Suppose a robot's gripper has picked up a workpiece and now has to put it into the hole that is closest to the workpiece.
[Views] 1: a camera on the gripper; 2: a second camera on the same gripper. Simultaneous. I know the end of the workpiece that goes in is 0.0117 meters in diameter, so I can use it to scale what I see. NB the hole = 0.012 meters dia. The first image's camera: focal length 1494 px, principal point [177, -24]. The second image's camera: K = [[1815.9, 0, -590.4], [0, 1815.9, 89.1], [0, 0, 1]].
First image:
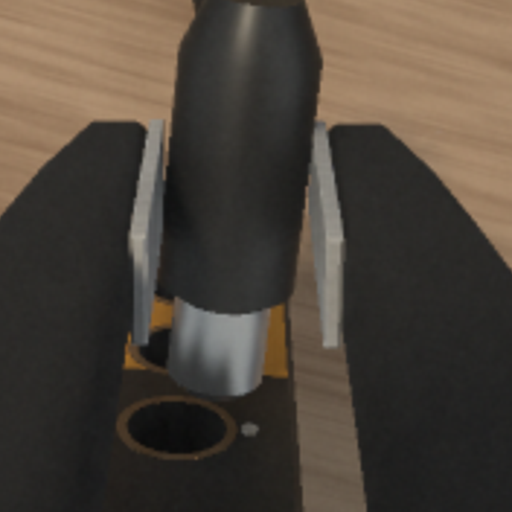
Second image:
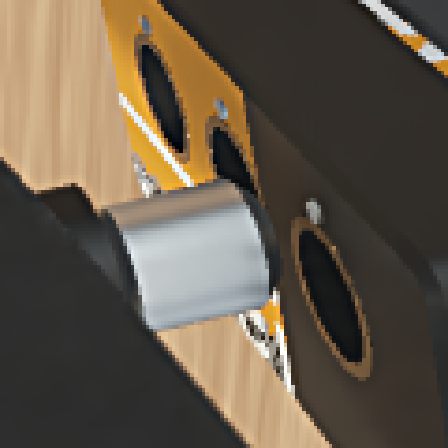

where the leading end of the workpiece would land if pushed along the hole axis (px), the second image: [299, 227]
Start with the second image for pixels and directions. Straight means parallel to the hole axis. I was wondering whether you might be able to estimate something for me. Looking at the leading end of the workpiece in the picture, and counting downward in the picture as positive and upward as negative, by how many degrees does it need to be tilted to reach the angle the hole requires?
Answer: -3°
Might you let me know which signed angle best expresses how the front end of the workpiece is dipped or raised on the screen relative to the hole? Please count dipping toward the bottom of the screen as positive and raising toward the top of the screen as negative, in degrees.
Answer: +3°
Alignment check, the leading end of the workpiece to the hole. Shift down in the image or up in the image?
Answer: down
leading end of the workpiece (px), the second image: [261, 238]
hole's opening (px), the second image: [330, 296]
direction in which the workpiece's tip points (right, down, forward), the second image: [0.96, -0.25, -0.13]
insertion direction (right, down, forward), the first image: [-0.04, 0.97, 0.24]
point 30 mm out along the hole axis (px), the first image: [186, 193]
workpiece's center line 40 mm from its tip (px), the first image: [248, 73]
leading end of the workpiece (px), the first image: [213, 384]
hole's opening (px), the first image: [176, 426]
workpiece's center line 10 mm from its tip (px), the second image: [145, 265]
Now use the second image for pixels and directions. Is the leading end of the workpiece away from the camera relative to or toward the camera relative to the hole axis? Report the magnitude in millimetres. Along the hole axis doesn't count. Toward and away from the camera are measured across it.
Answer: away, 1 mm
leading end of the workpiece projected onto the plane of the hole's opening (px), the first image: [212, 407]
